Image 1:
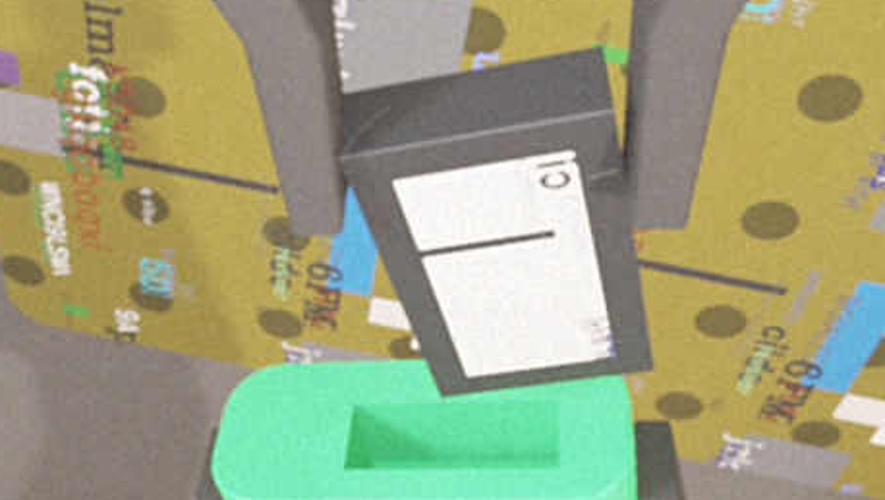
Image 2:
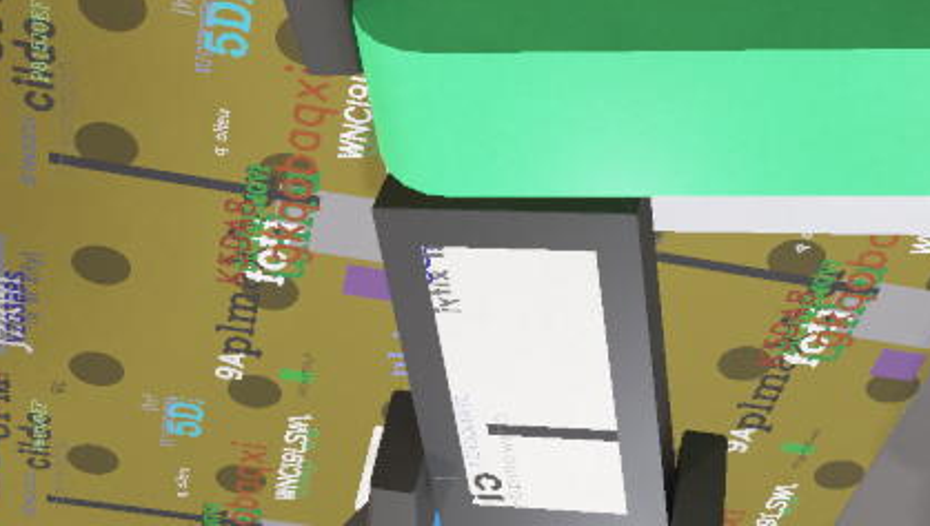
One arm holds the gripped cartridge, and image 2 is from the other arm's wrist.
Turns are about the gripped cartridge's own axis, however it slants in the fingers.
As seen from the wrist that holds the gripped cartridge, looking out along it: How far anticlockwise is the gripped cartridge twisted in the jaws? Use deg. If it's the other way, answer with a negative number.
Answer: 3
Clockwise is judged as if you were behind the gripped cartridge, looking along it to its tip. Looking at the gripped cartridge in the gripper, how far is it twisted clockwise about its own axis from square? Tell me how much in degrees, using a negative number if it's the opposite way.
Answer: -3
